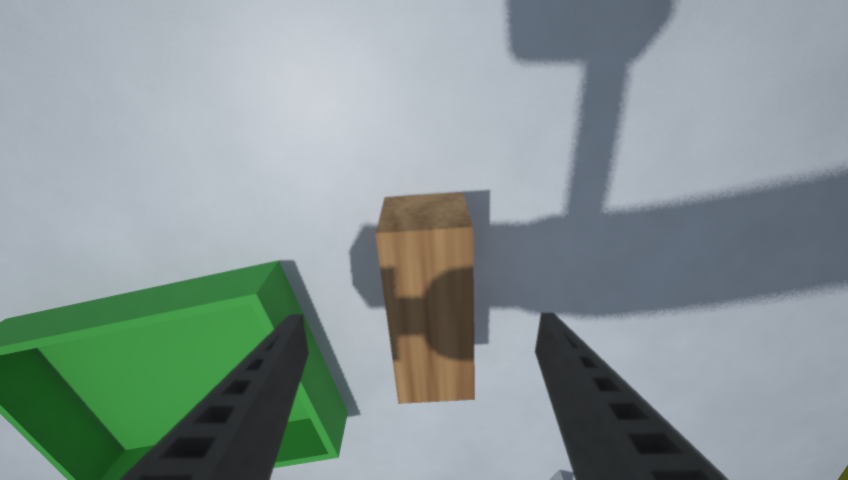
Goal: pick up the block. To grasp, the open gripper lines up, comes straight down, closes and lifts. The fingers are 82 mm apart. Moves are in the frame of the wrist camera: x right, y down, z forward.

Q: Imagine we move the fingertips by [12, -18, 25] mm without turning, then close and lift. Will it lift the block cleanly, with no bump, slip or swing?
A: Yes
